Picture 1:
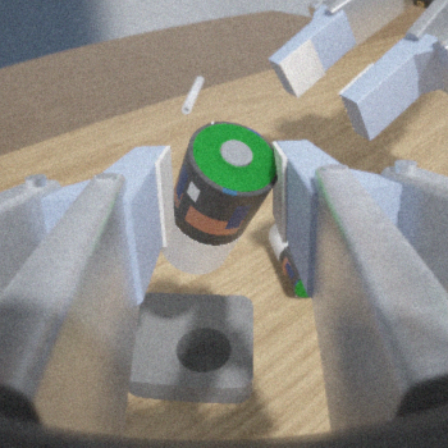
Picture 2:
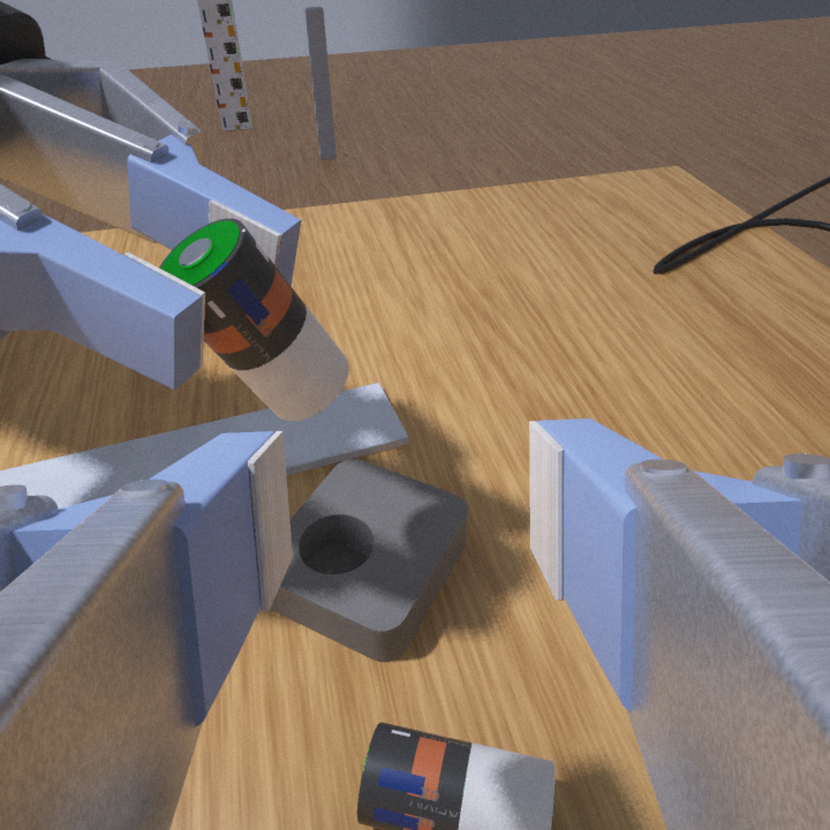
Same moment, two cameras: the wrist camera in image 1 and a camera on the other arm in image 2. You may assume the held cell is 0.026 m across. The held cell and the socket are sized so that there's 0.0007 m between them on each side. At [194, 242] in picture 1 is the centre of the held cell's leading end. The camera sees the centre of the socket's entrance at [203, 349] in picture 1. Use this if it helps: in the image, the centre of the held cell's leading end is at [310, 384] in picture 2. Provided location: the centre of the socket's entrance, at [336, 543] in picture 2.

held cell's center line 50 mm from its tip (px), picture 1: [235, 155]
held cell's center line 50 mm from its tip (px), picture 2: [197, 255]
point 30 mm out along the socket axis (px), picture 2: [328, 486]
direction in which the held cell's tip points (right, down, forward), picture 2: [0.43, 0.57, 0.70]
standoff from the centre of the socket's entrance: 74.0 mm
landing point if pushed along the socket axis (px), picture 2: [333, 547]
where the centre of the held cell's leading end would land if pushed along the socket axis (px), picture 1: [207, 349]
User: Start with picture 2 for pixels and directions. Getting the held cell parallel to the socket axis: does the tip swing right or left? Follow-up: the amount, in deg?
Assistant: left, 26°
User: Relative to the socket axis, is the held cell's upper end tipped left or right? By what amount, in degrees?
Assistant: left, 26°
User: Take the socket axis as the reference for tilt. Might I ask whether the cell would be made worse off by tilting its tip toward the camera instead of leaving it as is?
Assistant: No
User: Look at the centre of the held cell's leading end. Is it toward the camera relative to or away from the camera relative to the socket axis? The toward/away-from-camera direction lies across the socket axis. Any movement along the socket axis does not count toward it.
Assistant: toward
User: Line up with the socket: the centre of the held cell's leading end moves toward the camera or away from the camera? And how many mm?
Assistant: away, 1.5 mm
